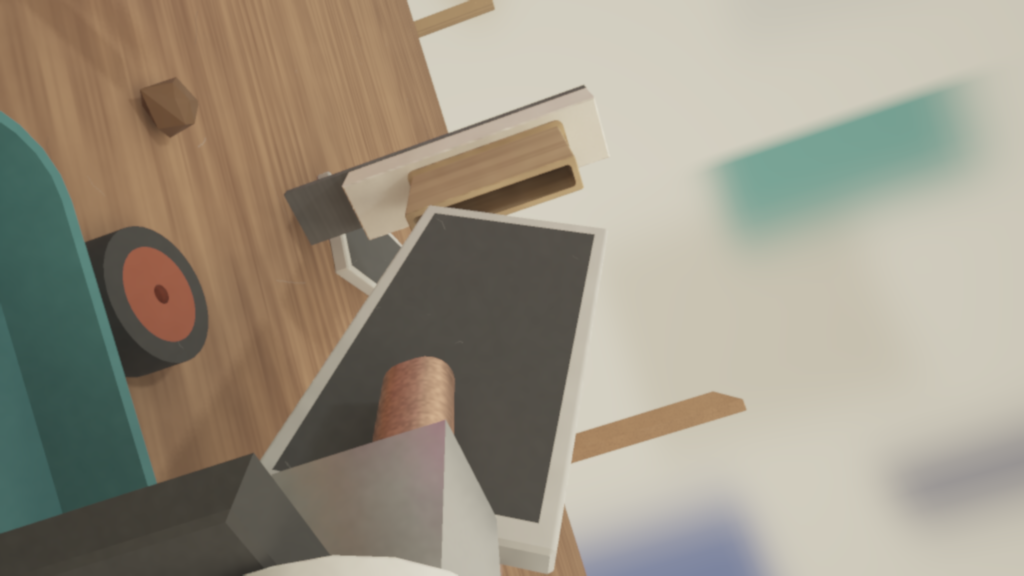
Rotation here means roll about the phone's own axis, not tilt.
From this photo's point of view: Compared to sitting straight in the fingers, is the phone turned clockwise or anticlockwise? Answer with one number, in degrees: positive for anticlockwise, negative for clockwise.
-21

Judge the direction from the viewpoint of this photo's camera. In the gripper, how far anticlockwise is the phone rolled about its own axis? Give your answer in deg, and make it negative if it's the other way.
-21

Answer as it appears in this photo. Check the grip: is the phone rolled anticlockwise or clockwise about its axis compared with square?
clockwise

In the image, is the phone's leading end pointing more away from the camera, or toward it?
away
